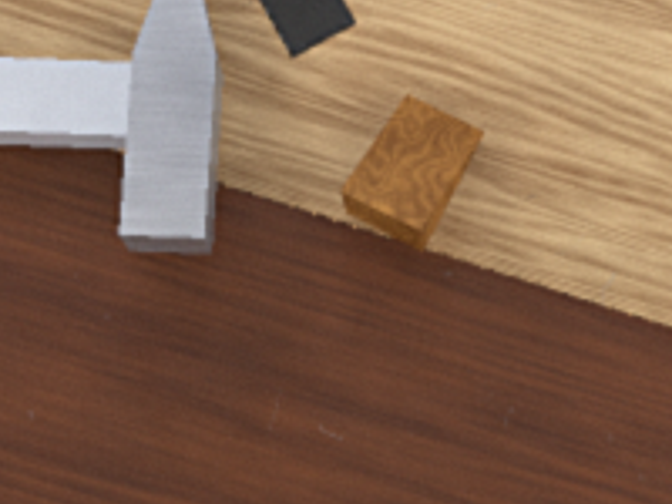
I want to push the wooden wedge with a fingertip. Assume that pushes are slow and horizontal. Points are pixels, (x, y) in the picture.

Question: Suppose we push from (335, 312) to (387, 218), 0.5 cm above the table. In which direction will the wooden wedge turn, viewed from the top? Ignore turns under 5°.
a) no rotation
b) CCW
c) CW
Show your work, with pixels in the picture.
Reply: In the picture, it goes mostly up.
The center of mass is at (405, 181). Projected to the push's height, it's at (406, 186).
The push's line passes through the center of mass.
Pushing up, through the center of mass, slides it with almost no turn.
Answer: a
